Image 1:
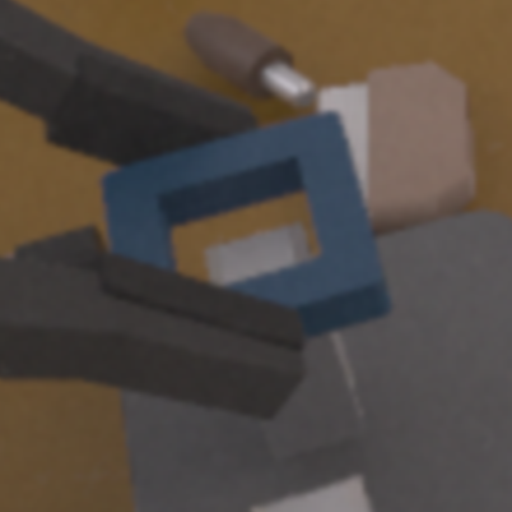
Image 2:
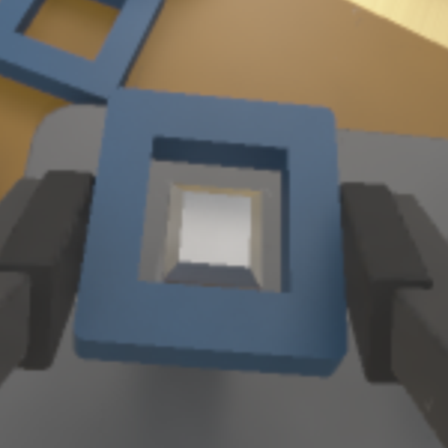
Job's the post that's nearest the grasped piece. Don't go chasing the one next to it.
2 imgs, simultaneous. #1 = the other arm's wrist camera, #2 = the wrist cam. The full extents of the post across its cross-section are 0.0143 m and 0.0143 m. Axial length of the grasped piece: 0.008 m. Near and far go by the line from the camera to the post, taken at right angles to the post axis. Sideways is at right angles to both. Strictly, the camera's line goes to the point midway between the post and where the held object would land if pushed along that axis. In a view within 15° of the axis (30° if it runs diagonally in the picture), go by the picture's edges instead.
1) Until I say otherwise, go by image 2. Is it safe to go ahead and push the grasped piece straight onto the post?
Yes. It's lined up and straight, so push it straight on.
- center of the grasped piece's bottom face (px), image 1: (250, 259)
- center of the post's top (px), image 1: (257, 261)
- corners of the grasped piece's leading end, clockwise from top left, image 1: (114, 207), (349, 142), (395, 315), (140, 389)
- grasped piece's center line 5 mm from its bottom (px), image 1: (241, 237)
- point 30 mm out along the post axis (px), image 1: (203, 117)
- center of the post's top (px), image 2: (216, 228)
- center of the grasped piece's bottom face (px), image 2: (212, 232)
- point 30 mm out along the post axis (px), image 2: (243, 124)
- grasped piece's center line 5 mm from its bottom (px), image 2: (216, 218)
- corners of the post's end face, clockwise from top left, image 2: (184, 191), (250, 197), (249, 266), (178, 261)
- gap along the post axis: 0.3 mm
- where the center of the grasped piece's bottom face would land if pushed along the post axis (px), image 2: (212, 233)
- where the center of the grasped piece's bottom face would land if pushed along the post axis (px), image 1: (250, 260)
